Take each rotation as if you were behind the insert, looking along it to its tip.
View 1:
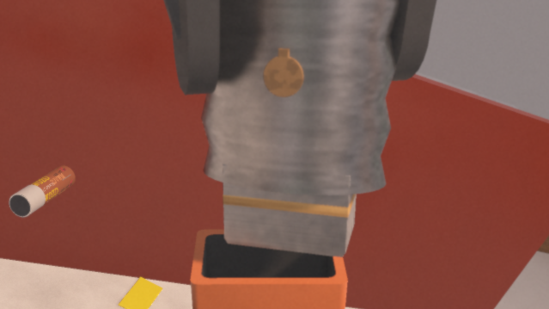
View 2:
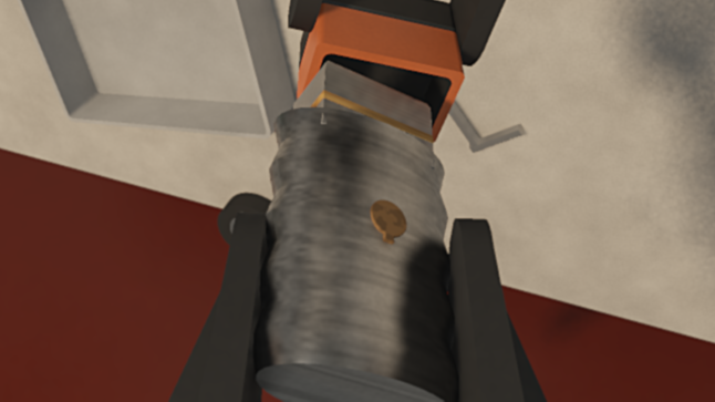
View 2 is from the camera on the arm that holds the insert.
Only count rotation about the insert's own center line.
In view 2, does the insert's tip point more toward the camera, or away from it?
Away

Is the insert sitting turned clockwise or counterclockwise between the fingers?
Clockwise
